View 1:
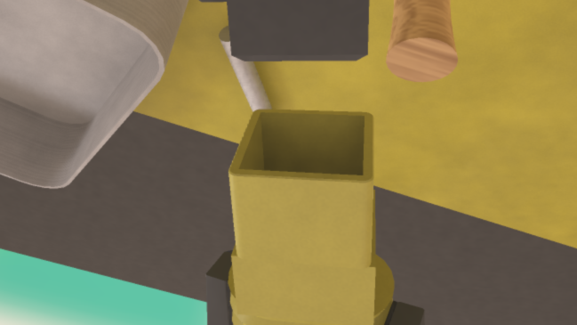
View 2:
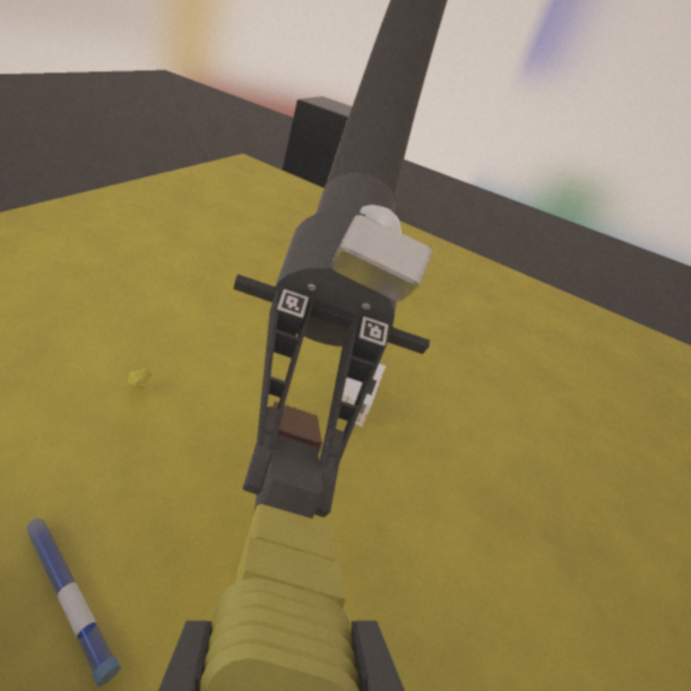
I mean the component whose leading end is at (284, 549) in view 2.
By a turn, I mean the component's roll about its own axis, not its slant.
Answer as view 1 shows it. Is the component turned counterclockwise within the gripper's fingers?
Yes
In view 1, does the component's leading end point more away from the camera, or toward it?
Toward
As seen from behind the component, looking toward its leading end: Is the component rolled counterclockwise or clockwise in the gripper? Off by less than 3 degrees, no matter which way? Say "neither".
Clockwise
